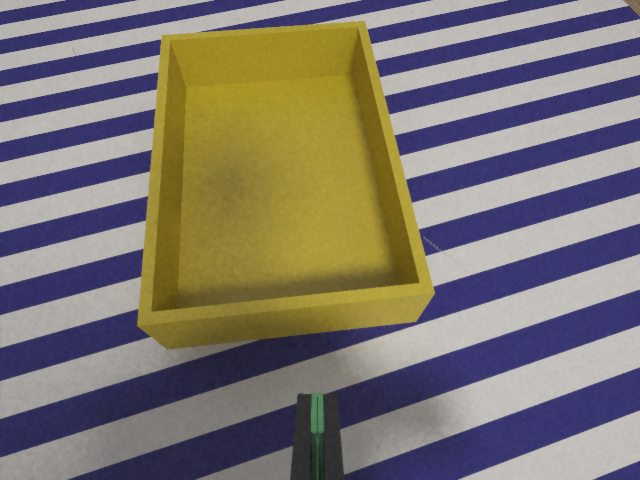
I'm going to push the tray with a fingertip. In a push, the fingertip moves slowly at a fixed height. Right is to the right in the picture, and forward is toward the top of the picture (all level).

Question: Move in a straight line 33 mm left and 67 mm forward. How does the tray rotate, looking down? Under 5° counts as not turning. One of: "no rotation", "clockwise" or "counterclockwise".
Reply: clockwise

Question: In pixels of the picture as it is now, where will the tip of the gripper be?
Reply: (227, 224)

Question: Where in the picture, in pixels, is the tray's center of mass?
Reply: (278, 173)
